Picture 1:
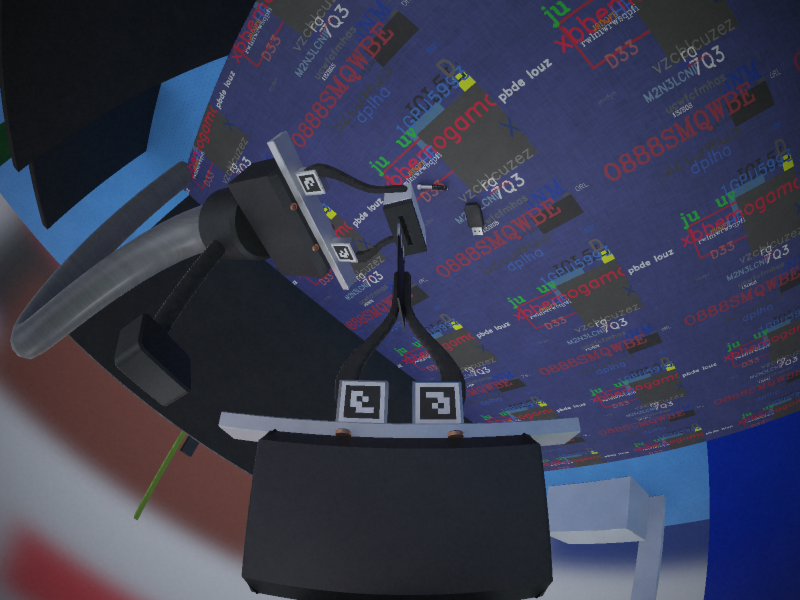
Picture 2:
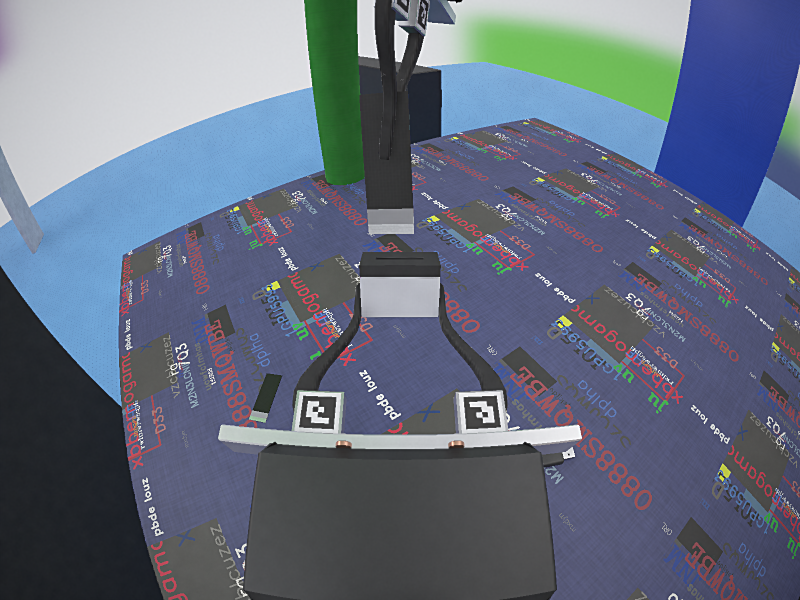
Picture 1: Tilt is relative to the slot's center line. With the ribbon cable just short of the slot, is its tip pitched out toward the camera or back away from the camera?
Back away from the camera

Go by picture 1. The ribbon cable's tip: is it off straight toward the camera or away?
Away, by 3°.

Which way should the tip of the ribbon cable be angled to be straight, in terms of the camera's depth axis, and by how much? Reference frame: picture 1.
Toward the camera, 3°

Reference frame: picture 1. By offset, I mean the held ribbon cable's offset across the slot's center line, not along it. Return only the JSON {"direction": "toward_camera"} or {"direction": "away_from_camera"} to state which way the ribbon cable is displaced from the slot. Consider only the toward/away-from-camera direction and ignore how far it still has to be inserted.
{"direction": "toward_camera"}

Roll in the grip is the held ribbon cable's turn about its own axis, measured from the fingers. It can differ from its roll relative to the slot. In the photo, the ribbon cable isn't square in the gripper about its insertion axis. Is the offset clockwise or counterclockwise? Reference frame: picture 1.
Counterclockwise

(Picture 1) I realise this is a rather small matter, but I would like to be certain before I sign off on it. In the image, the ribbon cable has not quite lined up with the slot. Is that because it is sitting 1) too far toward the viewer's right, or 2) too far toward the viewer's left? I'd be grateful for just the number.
2

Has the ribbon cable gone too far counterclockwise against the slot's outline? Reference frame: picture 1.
No

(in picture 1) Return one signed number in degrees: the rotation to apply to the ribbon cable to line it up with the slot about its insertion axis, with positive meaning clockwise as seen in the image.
-8

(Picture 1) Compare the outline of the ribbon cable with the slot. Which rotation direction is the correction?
Counterclockwise
